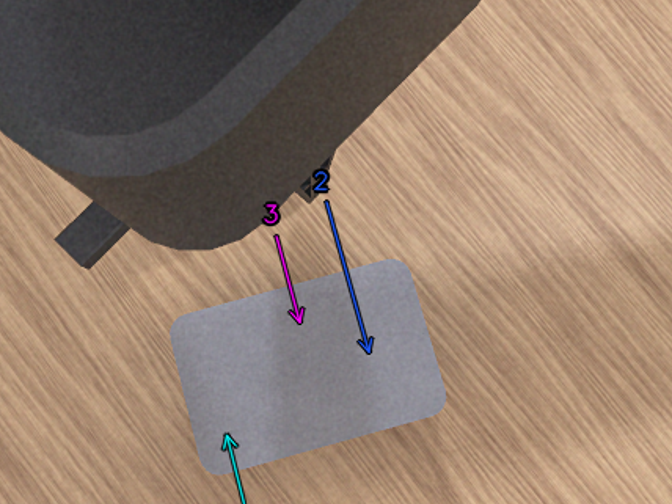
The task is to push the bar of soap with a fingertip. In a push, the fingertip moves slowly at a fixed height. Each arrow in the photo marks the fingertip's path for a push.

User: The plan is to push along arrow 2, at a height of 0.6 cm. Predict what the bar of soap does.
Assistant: It slides, and turns clockwise by about 35° (seen from above).
